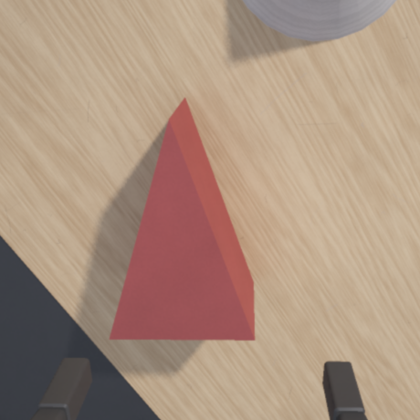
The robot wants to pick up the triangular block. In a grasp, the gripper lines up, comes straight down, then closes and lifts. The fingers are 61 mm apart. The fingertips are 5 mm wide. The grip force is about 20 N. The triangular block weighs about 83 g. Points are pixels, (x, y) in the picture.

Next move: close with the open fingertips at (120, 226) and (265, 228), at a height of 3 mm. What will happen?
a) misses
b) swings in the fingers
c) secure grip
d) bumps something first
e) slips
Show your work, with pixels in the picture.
Way in: clear.
The fingers overlap it by 39 mm from their tips.
Width at the pads: 37 mm
Once gripped, the pads press on it about 20° from head-on.
Weight: about 83 g
Center of mass: (185, 248), 1 mm horizontally from the middle of where it's gripped
The pads can hold that.
Answer: c
